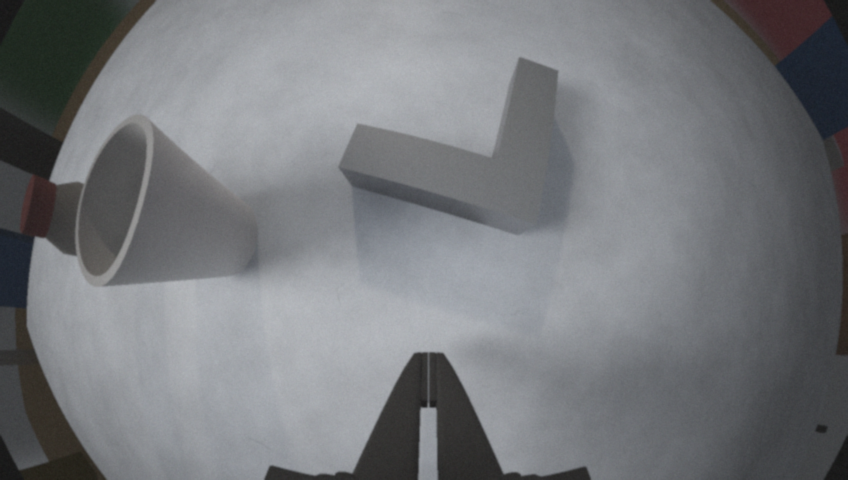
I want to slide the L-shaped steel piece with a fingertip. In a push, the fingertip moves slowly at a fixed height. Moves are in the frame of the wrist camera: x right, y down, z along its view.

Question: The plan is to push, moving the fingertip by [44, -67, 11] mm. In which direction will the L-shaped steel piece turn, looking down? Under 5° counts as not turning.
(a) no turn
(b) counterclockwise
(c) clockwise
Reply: b

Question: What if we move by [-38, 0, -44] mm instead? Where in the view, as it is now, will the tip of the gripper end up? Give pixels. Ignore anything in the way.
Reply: [292, 407]
